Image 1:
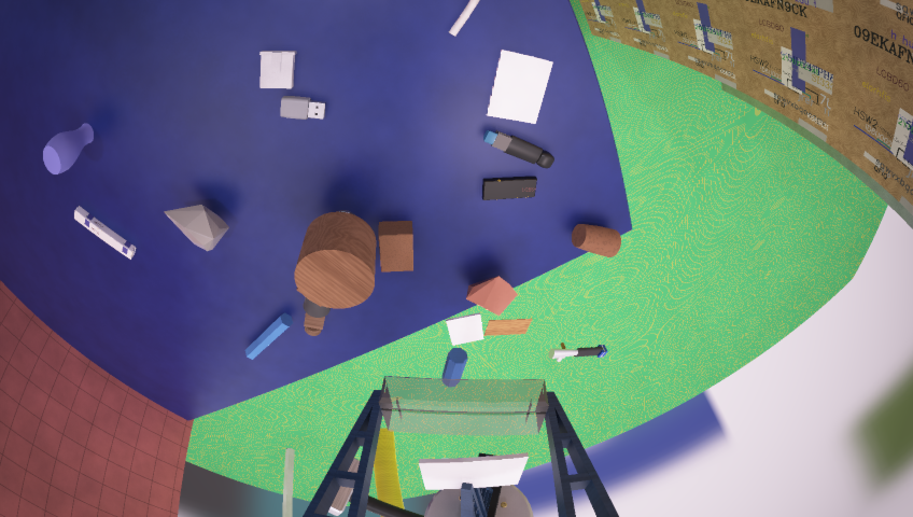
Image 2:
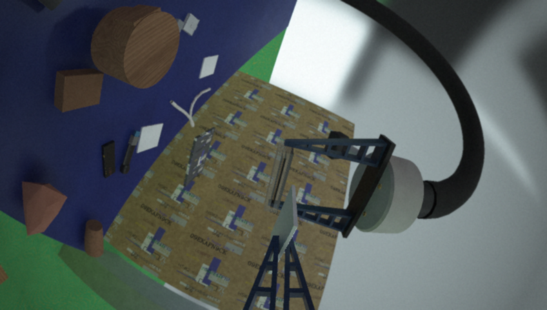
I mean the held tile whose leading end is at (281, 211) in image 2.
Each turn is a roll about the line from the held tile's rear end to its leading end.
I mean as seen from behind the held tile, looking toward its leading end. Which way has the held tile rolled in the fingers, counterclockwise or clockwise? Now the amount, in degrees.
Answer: clockwise, 16.8 degrees

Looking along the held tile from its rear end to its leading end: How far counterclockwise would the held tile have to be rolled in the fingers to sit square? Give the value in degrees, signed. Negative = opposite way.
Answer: 16.8

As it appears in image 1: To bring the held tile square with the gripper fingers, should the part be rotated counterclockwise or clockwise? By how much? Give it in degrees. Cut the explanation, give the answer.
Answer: clockwise, 16.8 degrees

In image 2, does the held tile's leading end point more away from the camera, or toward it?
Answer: away
